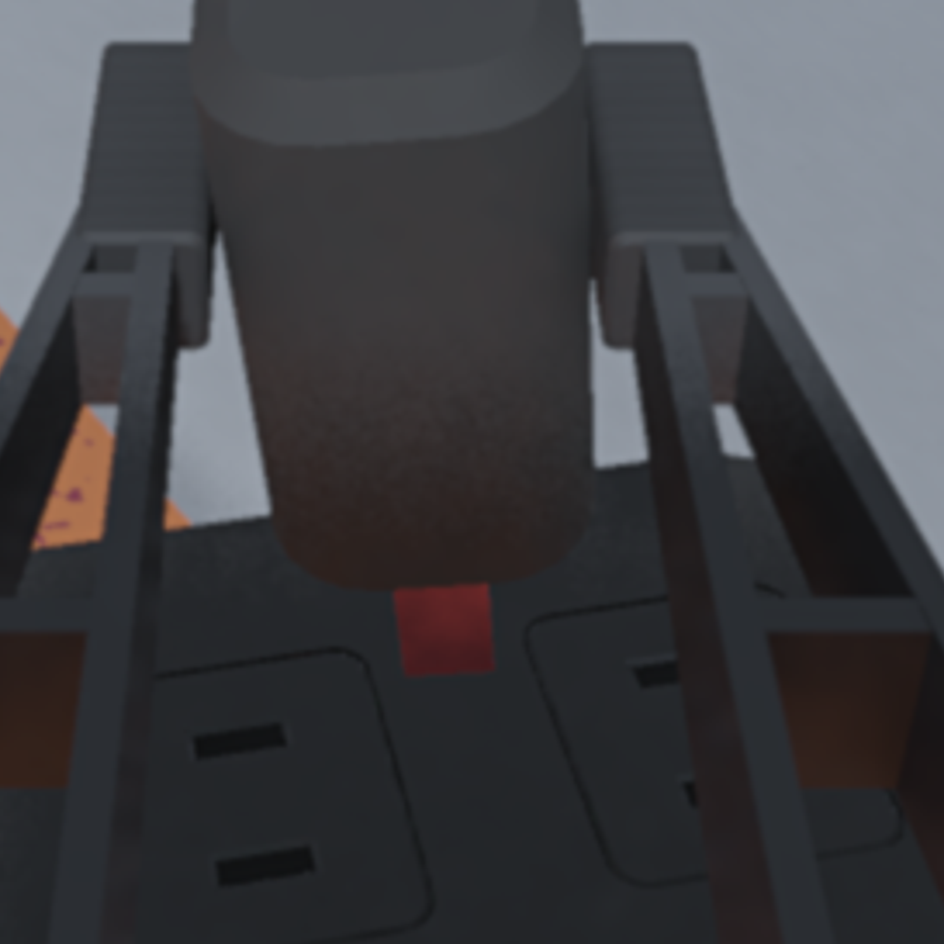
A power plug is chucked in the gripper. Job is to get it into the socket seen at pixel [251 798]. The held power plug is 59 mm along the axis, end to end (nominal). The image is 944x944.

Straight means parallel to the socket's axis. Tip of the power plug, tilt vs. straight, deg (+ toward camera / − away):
-11.3°

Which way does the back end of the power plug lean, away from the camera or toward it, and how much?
Toward the camera, 11.3 degrees.

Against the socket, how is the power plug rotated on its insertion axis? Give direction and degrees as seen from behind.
Clockwise 11.4°

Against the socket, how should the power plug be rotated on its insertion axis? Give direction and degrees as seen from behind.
Anticlockwise 11.4°

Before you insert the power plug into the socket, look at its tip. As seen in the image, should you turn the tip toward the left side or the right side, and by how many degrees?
The left side, 4.5 degrees

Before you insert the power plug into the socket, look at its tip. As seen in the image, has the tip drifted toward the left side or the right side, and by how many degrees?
The right side, 4.5 degrees

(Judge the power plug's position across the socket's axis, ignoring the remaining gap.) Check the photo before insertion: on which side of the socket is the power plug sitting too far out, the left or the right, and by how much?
The right, 14.9 mm

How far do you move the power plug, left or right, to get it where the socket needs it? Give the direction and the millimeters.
14.9 mm left

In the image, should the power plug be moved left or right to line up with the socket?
Left
